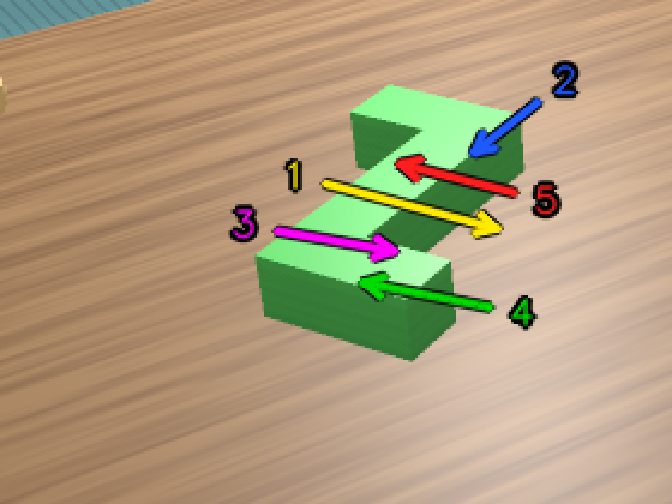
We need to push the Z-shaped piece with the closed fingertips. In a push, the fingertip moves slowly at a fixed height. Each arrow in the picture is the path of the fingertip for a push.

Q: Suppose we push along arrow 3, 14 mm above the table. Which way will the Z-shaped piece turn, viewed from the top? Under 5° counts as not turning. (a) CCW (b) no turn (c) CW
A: a
